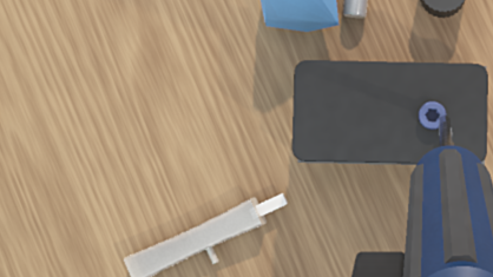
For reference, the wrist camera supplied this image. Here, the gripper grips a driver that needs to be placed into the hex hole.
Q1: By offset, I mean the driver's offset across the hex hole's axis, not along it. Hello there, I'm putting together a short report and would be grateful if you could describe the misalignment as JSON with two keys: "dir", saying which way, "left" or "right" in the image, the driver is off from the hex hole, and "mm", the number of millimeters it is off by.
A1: {"dir": "right", "mm": 4.0}
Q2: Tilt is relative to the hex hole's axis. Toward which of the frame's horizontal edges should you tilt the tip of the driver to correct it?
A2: Toward the bottom edge
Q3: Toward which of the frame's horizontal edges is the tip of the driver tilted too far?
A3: Toward the top edge
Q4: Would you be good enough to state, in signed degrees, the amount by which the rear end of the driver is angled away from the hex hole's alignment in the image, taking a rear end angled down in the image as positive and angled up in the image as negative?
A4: +15°
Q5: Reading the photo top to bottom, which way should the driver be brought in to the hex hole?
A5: Toward the top
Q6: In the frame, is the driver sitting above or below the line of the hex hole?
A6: Below
